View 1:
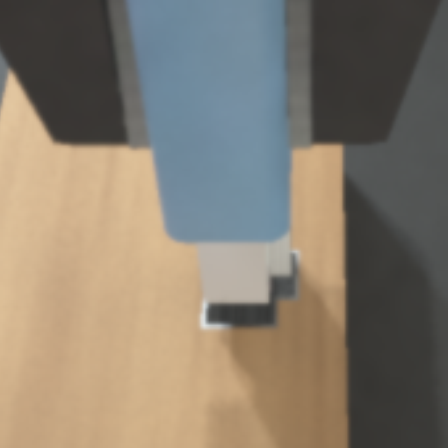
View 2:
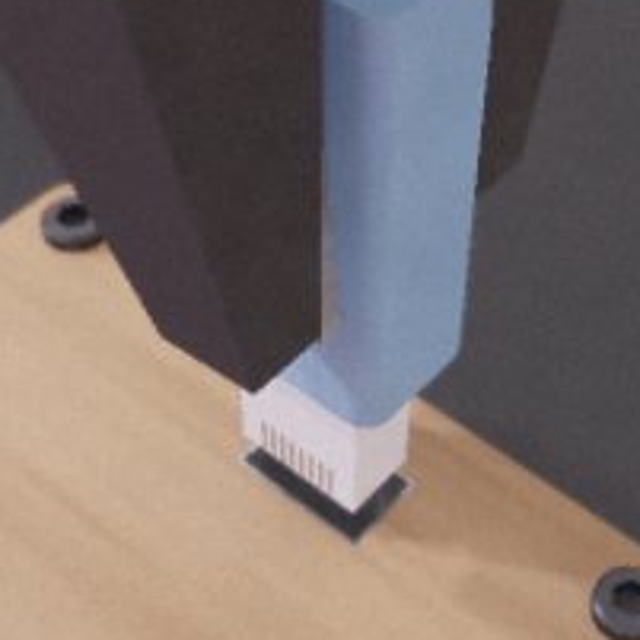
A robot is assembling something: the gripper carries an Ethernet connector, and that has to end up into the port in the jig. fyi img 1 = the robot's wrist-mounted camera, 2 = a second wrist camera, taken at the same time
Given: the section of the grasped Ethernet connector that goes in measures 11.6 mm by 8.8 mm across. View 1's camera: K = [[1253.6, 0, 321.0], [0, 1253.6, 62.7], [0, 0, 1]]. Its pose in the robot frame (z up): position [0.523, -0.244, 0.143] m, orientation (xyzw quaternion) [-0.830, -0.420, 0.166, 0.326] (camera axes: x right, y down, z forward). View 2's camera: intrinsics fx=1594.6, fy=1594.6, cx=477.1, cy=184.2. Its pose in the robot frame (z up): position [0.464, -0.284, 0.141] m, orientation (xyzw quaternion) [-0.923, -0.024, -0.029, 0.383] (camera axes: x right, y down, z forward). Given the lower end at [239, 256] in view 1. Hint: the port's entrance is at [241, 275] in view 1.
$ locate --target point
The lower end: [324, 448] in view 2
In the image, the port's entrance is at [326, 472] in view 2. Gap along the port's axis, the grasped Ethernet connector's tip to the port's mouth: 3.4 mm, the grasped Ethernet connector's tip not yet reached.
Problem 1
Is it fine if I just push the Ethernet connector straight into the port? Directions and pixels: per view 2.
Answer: Yes. It's lined up and straight, so push it straight in.
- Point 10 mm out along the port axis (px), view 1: [236, 219]
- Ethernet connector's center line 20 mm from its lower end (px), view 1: [228, 133]
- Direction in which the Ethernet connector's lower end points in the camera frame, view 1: [0.00, 0.68, 0.73]
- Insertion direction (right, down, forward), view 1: [0.00, 0.68, 0.73]
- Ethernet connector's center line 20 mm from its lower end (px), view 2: [326, 285]
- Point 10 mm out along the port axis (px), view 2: [327, 398]
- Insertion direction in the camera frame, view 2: [-0.07, 0.71, 0.70]
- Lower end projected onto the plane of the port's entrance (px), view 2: [324, 472]
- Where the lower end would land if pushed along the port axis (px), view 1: [240, 274]
